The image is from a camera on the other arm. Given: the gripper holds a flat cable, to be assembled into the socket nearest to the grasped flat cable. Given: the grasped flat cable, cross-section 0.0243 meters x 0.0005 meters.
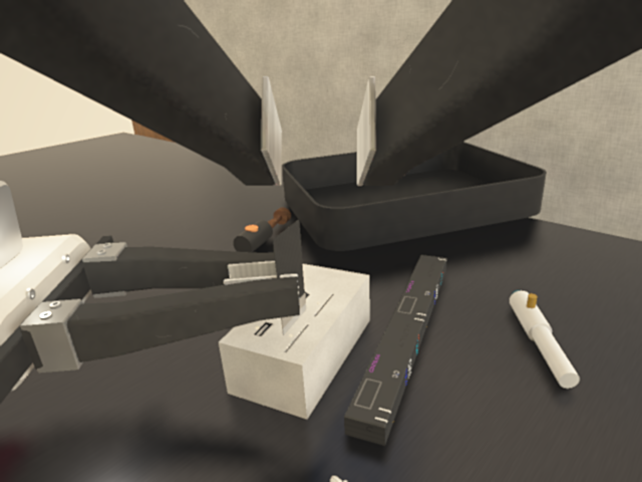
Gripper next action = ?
It's lined up and straight, so guide it straight in.

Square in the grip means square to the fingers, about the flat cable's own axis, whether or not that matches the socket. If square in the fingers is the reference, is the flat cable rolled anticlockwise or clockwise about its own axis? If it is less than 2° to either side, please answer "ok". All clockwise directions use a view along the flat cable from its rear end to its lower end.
clockwise
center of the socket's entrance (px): (297, 337)
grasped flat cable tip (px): (295, 321)
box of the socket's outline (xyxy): [283, 323, 309, 352]
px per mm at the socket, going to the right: 2.0
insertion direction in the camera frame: [0.06, 0.91, 0.41]
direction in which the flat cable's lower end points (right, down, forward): [0.06, 0.91, 0.41]
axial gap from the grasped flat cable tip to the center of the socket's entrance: 9 mm
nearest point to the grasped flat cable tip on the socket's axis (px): (295, 321)
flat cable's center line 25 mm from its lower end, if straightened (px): (291, 278)
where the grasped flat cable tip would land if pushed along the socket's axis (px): (296, 337)
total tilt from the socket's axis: 0.2°
